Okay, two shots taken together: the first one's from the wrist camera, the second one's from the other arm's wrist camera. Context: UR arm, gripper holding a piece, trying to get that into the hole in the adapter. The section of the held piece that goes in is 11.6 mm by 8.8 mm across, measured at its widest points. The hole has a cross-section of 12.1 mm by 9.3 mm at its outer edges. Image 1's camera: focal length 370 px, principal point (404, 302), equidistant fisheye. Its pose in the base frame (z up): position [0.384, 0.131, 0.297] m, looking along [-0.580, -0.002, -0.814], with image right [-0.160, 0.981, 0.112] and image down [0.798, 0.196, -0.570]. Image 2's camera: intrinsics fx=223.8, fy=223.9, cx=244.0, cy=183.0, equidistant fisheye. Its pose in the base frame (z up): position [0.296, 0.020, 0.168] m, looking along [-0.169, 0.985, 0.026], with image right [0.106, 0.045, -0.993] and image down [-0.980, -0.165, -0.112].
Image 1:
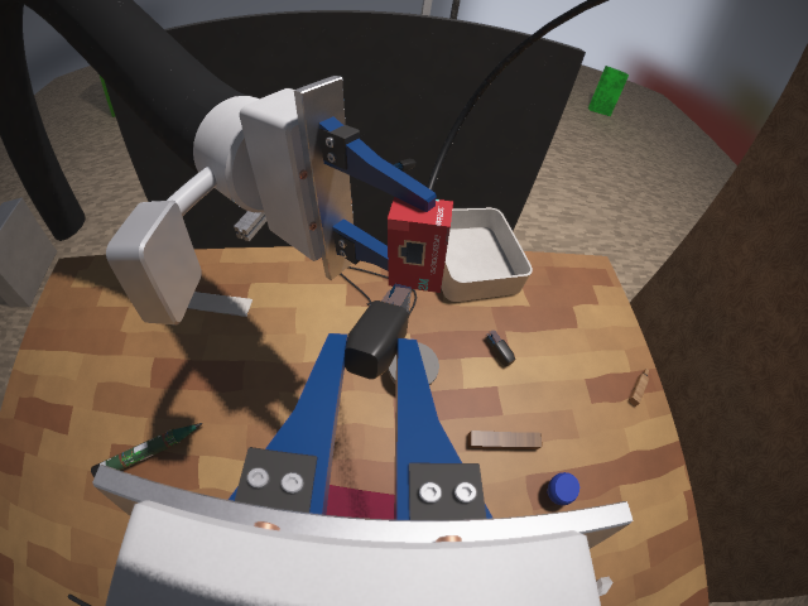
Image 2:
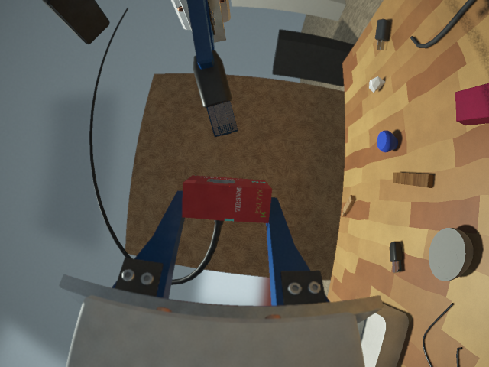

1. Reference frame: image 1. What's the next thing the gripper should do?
Tilt the piece's back end 12 degrees right and 18 degrees to the far side, pivoting on its tip. Shift the piece 1.1 mm right and 1.0 mm to the near side. Then push it straight in.
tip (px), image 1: (402, 297)
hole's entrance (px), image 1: (414, 253)
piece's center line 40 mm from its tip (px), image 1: (361, 363)
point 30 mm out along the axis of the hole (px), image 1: (403, 309)
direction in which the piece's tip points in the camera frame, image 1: [0.31, -0.51, 0.81]
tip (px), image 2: (226, 133)
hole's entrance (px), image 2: (221, 181)
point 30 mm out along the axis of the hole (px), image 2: (225, 121)
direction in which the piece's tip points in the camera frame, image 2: [0.24, 0.91, 0.35]
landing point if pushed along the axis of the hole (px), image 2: (222, 181)
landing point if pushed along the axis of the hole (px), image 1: (411, 254)
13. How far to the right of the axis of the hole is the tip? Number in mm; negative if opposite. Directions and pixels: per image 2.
0.8
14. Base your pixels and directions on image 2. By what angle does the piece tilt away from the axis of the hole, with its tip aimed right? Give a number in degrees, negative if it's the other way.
19
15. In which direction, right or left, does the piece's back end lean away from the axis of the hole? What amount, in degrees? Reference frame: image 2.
left, 19 degrees
